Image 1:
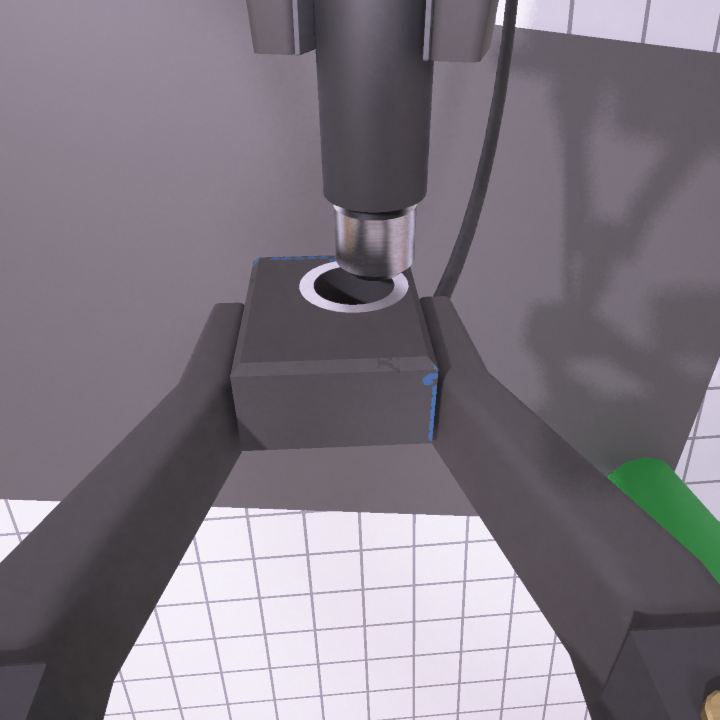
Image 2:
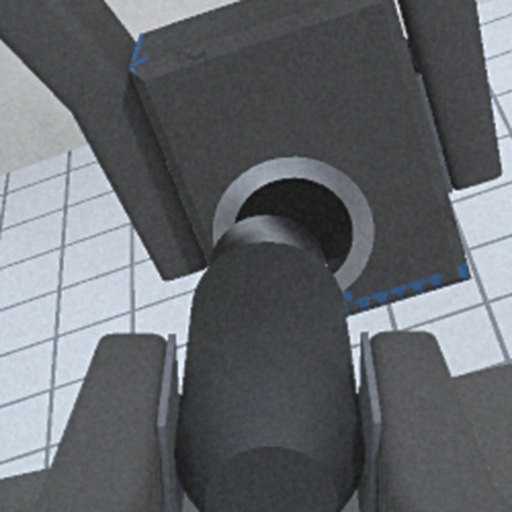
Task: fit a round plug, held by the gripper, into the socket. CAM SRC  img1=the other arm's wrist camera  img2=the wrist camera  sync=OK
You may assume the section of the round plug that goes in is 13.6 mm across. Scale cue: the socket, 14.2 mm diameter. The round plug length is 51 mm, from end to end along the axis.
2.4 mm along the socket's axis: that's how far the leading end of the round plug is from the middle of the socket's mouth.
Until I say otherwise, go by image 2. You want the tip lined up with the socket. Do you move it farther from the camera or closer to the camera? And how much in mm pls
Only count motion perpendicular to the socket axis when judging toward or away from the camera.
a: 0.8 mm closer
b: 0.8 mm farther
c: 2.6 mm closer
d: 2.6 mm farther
c
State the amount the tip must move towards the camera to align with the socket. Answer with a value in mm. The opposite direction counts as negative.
2.6
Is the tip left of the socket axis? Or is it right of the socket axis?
Left
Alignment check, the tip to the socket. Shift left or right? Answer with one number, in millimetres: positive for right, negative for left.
3.2
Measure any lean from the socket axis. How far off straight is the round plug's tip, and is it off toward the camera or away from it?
2.4°, away from the camera
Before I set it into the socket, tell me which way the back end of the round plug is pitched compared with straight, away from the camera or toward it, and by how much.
Toward the camera by 2.4°
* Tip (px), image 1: [374, 267]
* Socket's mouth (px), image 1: [353, 284]
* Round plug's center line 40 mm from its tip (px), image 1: [374, 5]
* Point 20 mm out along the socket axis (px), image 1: [352, 171]
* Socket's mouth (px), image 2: [293, 234]
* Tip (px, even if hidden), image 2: [267, 264]
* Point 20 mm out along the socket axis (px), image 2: [298, 311]
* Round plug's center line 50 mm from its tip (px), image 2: [271, 498]
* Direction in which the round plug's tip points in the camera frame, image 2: [-0.06, -0.50, 0.86]
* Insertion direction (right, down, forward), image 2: [-0.06, -0.54, 0.84]
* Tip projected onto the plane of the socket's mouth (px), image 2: [267, 255]
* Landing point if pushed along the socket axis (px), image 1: [374, 279]
